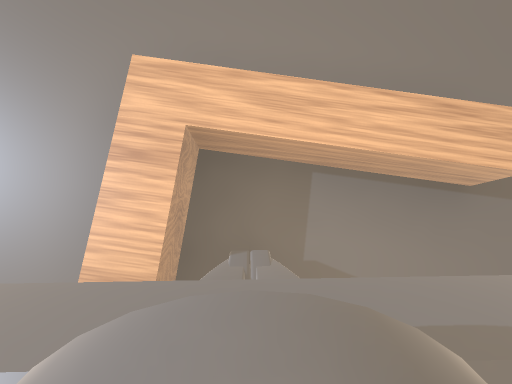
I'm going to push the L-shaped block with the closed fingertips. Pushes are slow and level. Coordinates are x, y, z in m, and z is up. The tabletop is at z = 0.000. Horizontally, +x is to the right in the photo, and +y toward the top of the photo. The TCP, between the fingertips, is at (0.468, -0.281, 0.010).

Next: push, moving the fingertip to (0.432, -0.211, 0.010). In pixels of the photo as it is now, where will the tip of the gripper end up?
(173, 112)

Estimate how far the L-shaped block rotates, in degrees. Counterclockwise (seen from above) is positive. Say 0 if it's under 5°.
-23

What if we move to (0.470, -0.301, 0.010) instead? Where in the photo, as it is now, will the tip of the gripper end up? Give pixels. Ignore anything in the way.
(253, 310)
